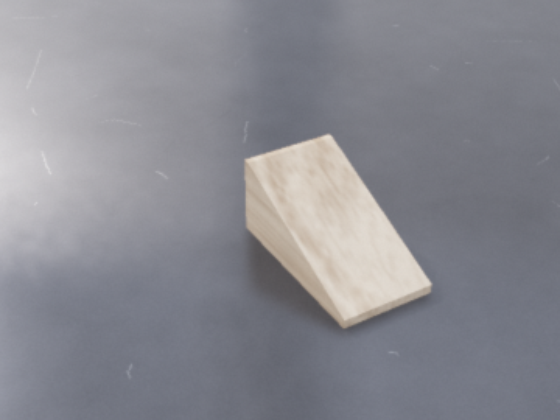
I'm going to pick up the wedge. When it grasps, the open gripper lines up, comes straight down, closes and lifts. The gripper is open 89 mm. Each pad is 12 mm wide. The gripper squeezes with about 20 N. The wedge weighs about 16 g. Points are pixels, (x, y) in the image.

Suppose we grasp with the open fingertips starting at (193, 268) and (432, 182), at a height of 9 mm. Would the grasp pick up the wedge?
Yes.
